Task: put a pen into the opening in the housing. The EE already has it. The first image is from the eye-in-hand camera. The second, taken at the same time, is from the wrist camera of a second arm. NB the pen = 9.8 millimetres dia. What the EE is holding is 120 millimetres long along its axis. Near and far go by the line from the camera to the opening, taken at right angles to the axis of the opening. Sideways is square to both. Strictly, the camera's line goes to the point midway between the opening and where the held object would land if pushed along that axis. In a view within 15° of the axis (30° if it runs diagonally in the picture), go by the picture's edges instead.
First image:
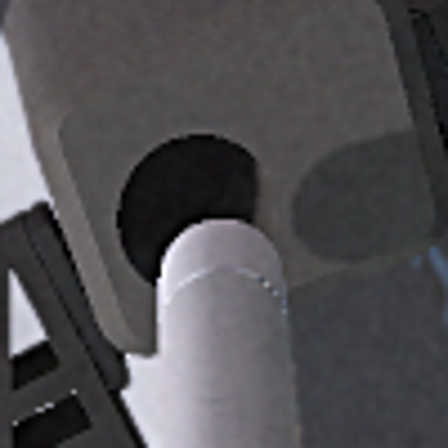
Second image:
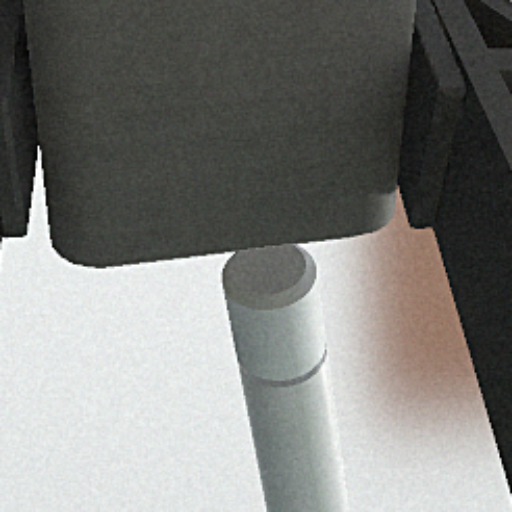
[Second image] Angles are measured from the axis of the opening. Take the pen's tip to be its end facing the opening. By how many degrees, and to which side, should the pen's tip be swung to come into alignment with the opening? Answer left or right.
8.0 degrees, right
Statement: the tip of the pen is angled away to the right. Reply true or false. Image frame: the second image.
false
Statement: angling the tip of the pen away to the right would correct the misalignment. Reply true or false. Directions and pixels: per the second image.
true
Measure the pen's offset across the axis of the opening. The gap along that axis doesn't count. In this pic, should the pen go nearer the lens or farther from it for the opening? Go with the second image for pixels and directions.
Farther
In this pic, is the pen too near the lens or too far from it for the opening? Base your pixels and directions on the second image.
Too near
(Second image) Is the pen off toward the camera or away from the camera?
toward the camera
